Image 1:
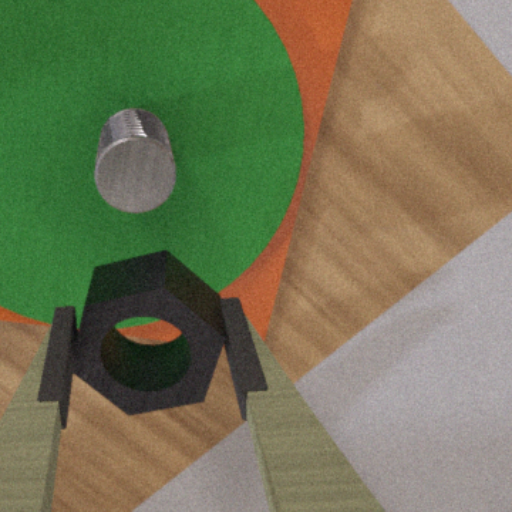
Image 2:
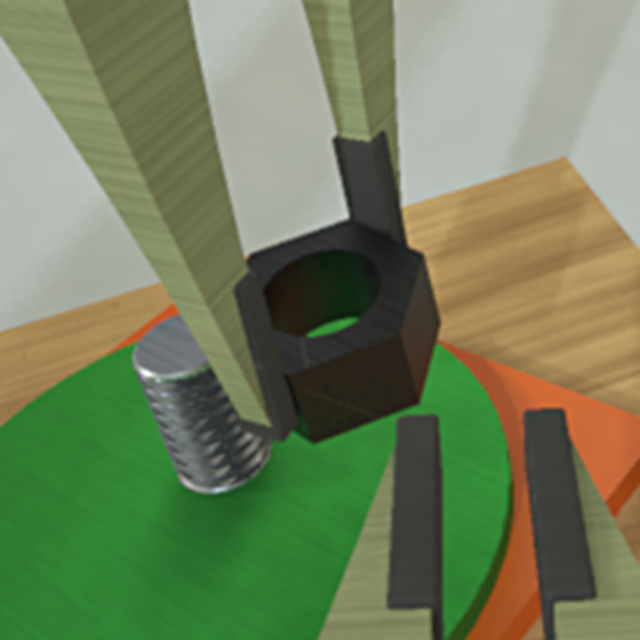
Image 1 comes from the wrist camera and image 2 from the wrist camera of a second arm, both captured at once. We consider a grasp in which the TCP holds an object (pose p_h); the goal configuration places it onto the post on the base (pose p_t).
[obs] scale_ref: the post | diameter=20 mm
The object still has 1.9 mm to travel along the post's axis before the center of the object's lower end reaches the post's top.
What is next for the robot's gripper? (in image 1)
Swing the object's back end 5° to the right and 3° nearer to the camera, pivoting on its leading end. Shift the object 2 mm to the left and 36 mm nearer to the camera. Then guide it straight on.
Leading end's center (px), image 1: (149, 310)
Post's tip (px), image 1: (135, 176)
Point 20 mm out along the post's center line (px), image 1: (136, 209)
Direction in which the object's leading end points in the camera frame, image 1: [0.09, -0.37, 0.92]
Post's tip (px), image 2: (182, 341)
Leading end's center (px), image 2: (343, 361)
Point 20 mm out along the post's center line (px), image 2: (150, 256)
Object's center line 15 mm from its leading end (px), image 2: (323, 299)
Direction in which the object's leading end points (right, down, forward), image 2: [0.18, 0.79, 0.58]
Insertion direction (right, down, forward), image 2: [0.18, 0.85, 0.50]
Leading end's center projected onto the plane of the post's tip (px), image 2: (345, 369)
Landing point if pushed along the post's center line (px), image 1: (149, 306)
